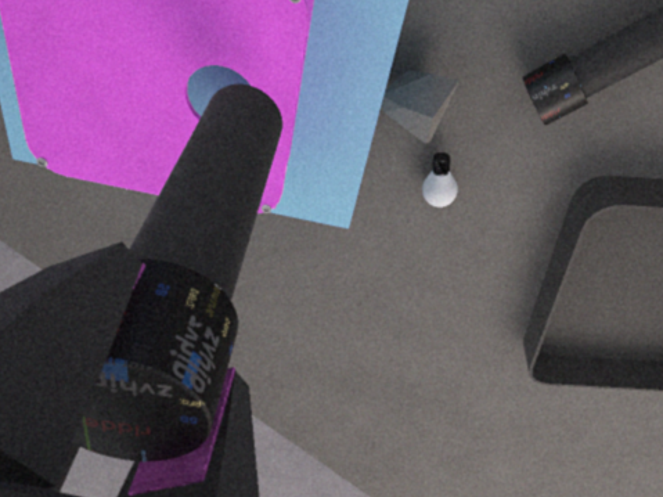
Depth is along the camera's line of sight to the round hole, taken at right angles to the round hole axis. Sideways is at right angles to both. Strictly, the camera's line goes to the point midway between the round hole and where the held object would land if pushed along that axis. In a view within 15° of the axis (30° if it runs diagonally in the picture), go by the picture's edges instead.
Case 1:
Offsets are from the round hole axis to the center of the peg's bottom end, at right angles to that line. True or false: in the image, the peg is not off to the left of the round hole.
True

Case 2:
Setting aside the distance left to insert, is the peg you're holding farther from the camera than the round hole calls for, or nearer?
Nearer

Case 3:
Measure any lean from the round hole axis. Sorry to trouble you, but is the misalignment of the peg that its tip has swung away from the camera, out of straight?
Yes
